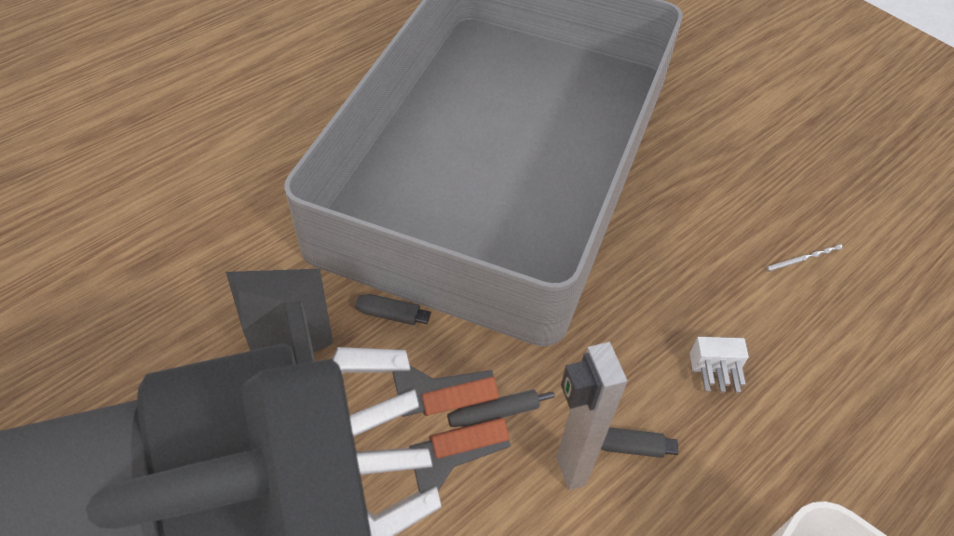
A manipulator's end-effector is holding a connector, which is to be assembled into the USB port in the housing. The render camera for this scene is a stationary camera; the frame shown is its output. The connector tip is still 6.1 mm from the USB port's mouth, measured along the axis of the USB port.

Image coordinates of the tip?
(552, 394)

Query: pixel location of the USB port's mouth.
(567, 387)

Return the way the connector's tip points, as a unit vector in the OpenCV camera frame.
[0.96, -0.21, 0.19]

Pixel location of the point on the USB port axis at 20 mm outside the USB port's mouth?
(519, 399)

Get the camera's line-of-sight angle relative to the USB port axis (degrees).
75°

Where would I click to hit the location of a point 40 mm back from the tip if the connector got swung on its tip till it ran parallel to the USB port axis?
(453, 419)

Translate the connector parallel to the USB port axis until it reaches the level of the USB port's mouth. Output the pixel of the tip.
(566, 391)

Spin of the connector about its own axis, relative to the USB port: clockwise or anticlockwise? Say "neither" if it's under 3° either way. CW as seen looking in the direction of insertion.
clockwise

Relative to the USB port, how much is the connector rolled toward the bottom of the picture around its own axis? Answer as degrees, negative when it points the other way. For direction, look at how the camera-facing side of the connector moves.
+27

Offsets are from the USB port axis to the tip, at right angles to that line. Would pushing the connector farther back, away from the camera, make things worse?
Yes

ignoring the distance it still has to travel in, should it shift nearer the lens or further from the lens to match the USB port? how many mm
nearer the lens, 3.1 mm

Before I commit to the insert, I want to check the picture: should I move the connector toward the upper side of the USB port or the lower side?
Move it toward the upper side in the picture.

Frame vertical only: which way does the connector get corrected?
Toward the top
